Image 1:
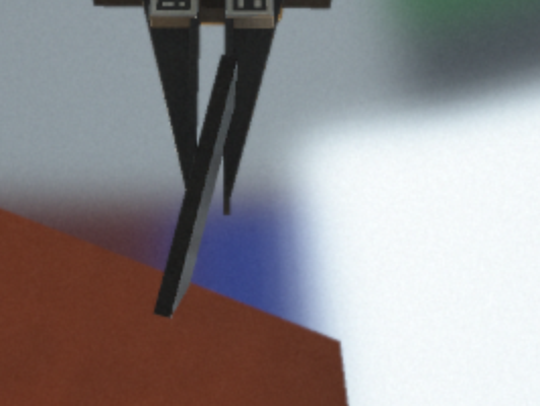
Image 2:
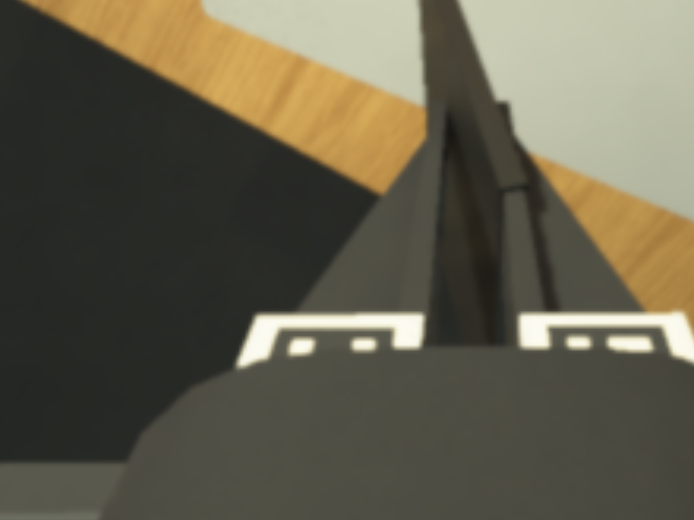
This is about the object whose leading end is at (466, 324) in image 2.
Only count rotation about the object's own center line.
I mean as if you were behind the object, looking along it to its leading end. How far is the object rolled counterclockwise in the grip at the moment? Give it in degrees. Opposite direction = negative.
+14.1

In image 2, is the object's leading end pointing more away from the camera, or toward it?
Away

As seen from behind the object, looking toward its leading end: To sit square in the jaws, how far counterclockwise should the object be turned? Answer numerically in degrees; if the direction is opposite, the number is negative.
-14.1

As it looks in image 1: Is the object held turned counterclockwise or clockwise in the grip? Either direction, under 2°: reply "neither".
Clockwise
